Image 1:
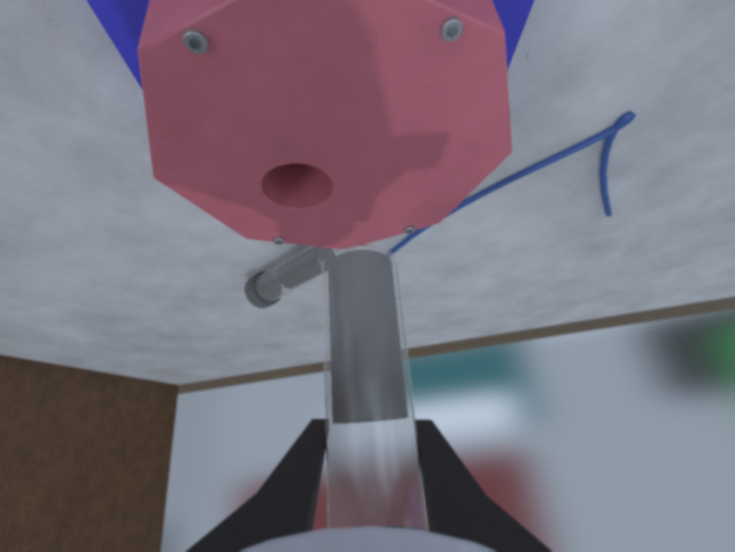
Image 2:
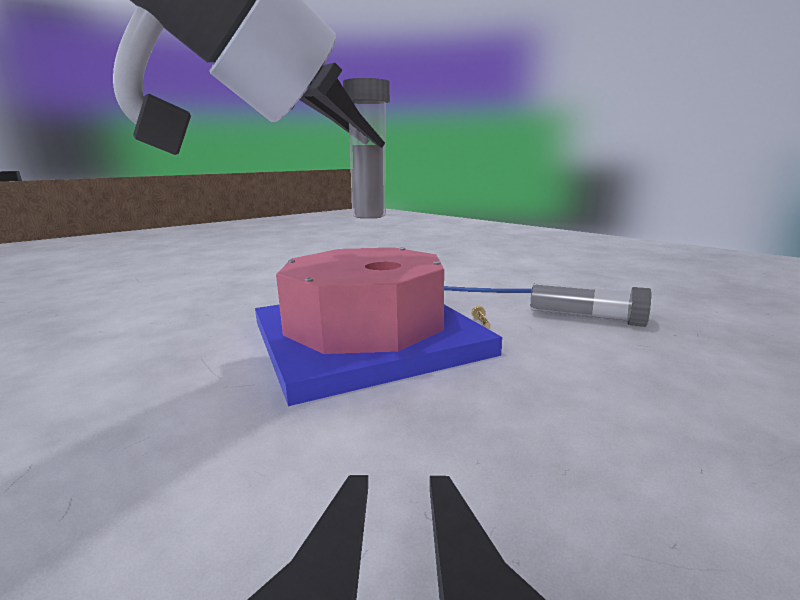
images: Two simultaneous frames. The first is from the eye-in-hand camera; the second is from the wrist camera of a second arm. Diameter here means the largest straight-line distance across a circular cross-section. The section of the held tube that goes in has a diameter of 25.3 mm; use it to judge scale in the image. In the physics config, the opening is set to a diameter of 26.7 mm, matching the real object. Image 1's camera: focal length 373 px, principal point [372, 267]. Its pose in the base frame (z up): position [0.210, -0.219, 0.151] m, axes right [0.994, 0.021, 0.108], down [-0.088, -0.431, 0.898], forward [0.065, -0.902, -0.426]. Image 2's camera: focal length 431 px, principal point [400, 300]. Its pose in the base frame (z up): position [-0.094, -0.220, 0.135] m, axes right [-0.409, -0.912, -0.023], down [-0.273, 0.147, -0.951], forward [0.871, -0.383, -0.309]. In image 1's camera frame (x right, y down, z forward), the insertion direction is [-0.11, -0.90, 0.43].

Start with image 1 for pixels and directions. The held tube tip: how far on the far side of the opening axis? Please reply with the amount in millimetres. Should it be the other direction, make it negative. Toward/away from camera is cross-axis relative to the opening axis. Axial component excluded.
-2.8

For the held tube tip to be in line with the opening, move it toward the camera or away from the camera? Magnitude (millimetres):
away, 2.8 mm

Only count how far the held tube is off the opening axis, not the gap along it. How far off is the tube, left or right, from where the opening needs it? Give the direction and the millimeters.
20.2 mm right

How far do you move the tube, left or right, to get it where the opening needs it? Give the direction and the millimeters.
20.2 mm left

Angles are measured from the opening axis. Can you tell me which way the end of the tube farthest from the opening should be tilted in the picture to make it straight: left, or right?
Right

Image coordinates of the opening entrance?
[297, 187]

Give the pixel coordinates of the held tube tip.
[359, 260]

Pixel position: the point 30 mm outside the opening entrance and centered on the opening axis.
[299, 258]

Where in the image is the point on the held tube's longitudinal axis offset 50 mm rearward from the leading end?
[370, 419]

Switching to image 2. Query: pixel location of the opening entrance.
[383, 265]

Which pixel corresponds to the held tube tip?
[369, 216]

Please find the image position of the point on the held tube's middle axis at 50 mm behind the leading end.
[367, 145]

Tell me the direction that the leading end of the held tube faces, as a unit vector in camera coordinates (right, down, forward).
[0.00, 0.94, 0.33]

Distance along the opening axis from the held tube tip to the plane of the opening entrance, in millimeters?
33.9 mm

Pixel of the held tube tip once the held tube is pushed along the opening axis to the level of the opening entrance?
[371, 260]

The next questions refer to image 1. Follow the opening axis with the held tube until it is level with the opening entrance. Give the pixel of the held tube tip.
[351, 180]

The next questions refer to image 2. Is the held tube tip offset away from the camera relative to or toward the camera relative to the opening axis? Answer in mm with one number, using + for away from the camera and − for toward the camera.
18.4

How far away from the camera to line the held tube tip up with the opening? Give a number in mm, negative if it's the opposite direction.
-18.4

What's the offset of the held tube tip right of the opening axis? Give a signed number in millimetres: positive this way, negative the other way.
-8.8

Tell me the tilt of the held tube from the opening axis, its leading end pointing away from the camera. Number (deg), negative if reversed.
1
